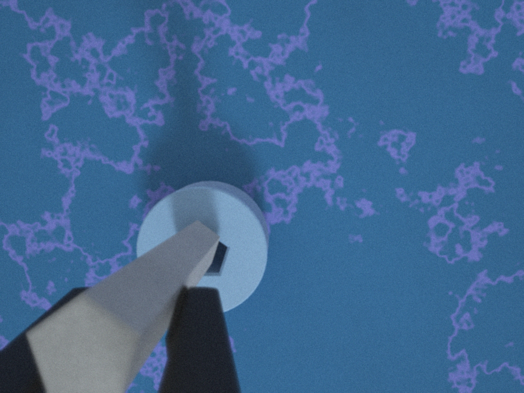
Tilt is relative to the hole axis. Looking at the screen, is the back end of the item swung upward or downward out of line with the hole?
upward

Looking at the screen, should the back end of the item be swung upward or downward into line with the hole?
downward

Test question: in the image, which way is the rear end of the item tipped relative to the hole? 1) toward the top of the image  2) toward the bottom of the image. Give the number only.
1

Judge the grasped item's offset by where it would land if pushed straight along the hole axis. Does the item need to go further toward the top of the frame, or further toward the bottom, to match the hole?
Further toward the bottom

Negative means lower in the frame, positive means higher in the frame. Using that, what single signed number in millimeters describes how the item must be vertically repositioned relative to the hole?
-4.4 mm

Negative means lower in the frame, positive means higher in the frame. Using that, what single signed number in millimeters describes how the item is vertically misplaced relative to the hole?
+4.4 mm

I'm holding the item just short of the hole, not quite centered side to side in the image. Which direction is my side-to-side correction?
Rightward.

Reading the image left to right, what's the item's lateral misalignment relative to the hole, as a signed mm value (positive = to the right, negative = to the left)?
-2.1 mm

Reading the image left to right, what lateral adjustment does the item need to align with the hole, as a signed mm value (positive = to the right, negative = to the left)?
+2.1 mm
